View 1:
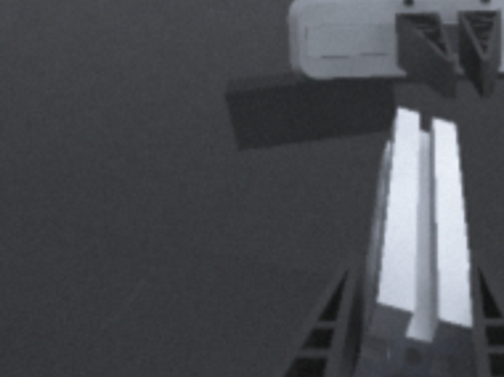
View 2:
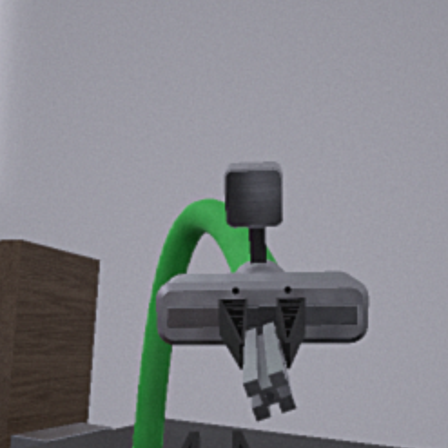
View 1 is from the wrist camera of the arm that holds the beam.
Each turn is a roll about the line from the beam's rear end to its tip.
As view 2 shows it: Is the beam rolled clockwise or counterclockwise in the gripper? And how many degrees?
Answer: Counterclockwise, 19°
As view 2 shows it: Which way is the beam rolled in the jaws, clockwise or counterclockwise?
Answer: Counterclockwise
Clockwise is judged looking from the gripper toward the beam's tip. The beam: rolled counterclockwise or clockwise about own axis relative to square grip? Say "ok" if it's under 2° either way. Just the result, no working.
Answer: Clockwise
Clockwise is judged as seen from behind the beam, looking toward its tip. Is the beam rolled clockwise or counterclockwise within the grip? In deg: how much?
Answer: Clockwise, 19°
